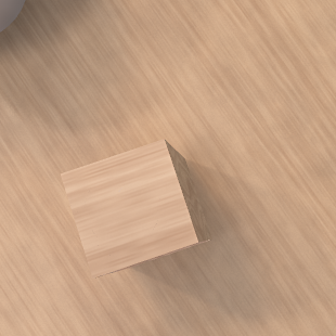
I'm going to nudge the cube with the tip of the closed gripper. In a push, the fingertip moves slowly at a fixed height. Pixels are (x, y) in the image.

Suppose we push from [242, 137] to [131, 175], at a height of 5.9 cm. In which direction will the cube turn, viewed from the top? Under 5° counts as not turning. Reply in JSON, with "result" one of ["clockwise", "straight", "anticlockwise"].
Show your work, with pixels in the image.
In the image, it goes mostly left.
The center of mass is at [145, 210]. Projected to the push's height, it's at [132, 208].
The push's line passes above the center of mass.
Pushing left, above the center of mass, turns it counterclockwise.
Answer: {"result": "anticlockwise"}
